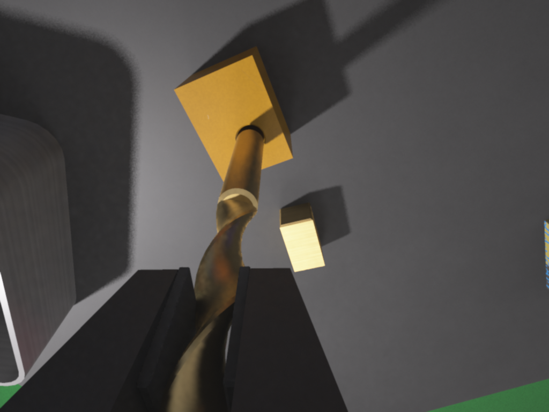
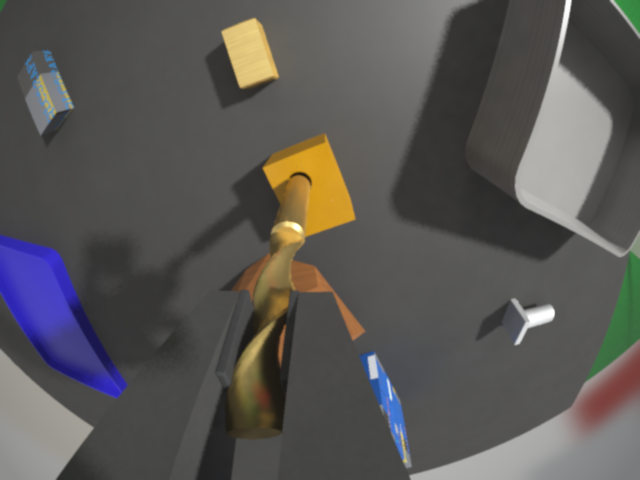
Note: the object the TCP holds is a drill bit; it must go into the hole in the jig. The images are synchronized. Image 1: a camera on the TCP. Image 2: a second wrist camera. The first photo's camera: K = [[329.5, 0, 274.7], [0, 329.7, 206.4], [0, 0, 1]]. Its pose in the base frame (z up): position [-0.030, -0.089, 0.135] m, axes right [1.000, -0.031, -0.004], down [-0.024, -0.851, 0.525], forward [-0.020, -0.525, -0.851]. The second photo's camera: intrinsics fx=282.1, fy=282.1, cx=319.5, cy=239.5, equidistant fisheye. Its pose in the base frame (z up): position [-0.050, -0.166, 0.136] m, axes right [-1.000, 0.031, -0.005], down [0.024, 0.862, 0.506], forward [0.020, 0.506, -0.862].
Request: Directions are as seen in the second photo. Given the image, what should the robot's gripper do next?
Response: It's lined up and straight, so guide it straight in.

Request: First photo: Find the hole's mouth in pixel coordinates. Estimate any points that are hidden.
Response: (250, 138)

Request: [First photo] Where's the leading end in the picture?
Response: (250, 142)

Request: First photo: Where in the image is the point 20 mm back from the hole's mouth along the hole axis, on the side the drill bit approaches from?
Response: (246, 162)

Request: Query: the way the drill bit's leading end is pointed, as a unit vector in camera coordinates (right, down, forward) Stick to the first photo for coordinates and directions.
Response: [0.00, -0.53, 0.85]

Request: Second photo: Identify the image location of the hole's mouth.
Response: (299, 183)

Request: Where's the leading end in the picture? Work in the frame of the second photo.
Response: (298, 185)

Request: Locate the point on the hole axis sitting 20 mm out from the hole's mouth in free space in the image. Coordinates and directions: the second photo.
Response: (295, 202)

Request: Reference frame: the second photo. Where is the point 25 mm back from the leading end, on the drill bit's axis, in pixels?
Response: (293, 211)

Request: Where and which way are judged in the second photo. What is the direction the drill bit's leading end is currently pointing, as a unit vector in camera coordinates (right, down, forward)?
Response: [0.00, -0.51, 0.86]

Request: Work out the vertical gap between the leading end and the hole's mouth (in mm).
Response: 2.9

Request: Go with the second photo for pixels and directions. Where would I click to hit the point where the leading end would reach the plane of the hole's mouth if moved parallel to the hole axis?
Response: (299, 183)

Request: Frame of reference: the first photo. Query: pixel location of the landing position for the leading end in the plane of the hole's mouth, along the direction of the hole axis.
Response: (250, 139)
